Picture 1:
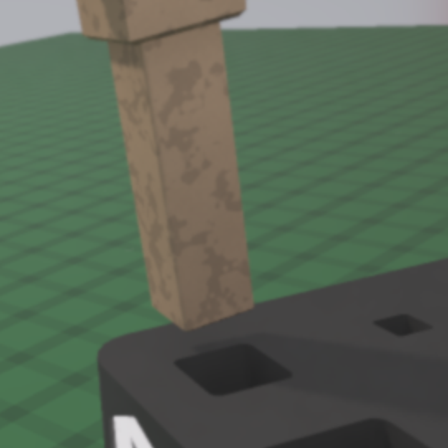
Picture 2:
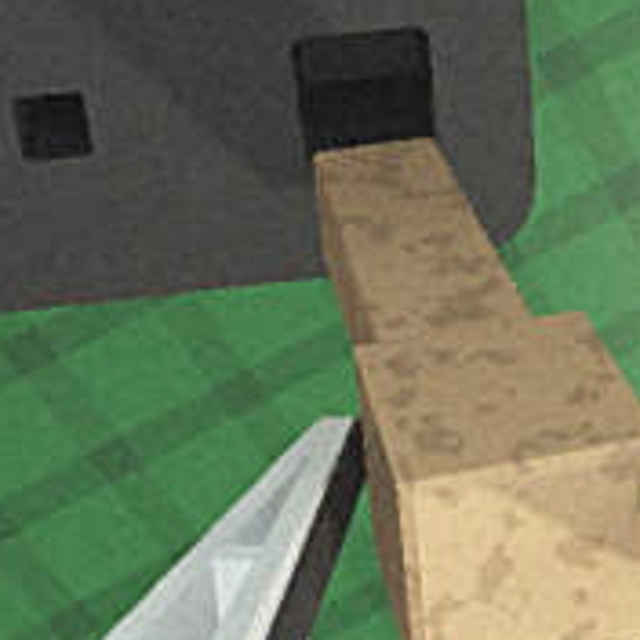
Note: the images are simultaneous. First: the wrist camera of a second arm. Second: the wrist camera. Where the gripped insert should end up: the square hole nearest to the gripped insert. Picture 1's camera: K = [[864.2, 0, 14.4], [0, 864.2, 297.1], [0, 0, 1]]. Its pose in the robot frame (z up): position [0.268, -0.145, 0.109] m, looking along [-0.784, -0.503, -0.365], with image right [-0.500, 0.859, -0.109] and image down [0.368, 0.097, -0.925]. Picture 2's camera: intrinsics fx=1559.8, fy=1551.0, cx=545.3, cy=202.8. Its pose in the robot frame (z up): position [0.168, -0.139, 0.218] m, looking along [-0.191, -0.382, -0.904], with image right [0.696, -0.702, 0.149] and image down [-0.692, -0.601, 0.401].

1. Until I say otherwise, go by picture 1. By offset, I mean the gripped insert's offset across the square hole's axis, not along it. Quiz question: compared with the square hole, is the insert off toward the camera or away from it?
Away from it

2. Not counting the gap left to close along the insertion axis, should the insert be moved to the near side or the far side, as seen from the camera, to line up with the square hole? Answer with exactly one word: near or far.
near
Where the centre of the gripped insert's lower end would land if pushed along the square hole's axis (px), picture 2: x=375, y=172
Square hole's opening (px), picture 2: x=366, y=96
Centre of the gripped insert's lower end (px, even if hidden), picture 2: x=378, y=199
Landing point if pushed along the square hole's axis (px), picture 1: x=203, y=347
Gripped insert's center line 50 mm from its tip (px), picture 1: x=164, y=50
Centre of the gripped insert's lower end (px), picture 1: x=202, y=308
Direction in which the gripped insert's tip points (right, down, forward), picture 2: [-0.26, -0.39, 0.89]

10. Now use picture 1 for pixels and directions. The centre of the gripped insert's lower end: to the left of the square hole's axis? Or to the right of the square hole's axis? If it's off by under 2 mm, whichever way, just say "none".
Left

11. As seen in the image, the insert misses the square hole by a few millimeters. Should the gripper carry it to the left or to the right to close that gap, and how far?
To the right, 5.2 mm
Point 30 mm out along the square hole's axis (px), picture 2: x=378, y=190
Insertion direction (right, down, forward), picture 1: [0.11, 0.92, 0.36]
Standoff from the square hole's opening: 8.5 mm
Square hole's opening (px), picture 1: x=231, y=368
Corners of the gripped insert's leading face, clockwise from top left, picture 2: x=317, y=155, x=429, y=139, x=437, y=241, x=328, y=257
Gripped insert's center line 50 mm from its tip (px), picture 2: x=465, y=401
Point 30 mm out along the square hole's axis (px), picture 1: x=228, y=215

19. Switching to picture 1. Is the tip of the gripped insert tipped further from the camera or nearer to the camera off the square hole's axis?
Further

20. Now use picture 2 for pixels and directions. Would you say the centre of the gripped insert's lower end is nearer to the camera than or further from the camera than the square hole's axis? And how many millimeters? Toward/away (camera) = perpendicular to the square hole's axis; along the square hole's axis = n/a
Further, 10.5 mm

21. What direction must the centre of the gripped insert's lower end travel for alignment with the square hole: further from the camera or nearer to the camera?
Nearer
